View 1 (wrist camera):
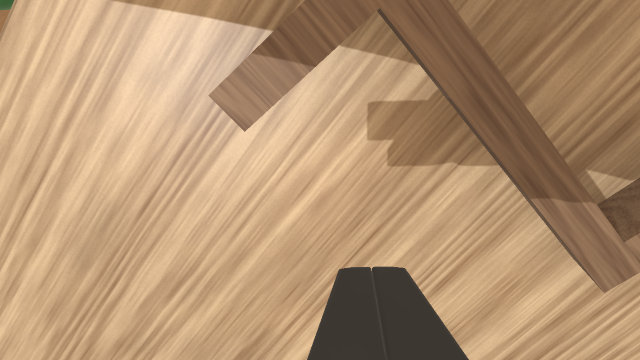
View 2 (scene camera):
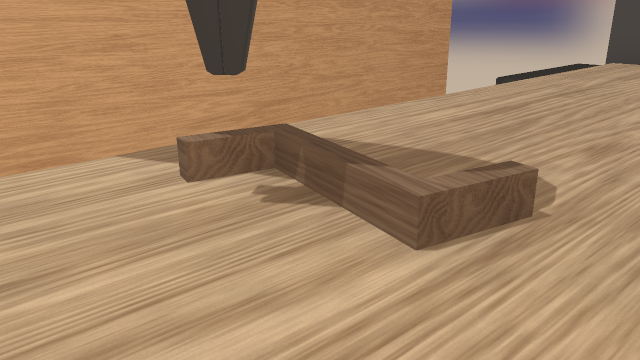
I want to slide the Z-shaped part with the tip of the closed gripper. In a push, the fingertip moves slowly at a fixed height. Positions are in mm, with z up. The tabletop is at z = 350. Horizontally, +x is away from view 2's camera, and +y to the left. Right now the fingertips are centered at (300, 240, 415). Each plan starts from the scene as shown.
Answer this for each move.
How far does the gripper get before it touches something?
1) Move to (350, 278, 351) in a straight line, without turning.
About 58 mm
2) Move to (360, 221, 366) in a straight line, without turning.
About 68 mm
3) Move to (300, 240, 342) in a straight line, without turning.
About 66 mm
